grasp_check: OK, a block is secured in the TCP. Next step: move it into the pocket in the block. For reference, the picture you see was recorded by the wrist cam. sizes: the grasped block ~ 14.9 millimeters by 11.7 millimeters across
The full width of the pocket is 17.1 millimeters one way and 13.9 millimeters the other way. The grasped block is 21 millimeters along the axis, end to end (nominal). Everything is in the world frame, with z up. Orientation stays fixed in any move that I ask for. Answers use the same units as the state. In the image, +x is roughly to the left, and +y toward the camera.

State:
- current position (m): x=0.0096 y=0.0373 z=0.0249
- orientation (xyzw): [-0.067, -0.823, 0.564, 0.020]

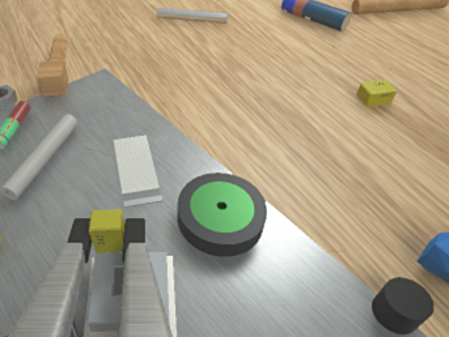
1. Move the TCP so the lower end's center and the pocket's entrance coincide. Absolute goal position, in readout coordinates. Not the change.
x=0.0019 y=0.0567 z=0.0215
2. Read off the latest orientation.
[-0.067, -0.823, 0.564, 0.020]
